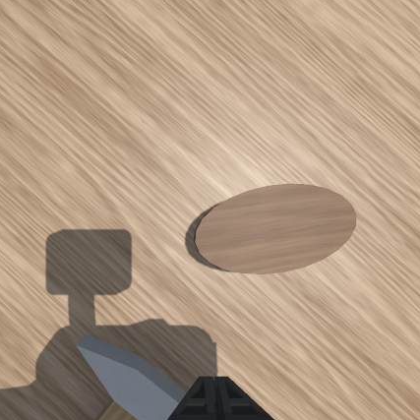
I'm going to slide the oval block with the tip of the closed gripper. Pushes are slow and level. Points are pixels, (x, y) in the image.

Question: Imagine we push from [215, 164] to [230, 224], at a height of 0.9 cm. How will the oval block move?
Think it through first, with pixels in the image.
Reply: In the image, it goes mostly down.
The center of mass is at [270, 228].
The push's line passes left of the center of mass.
Pushing down, left of the center of mass, turns it counterclockwise.
Answer: It slides, and turns counterclockwise by about 25° (seen from above).
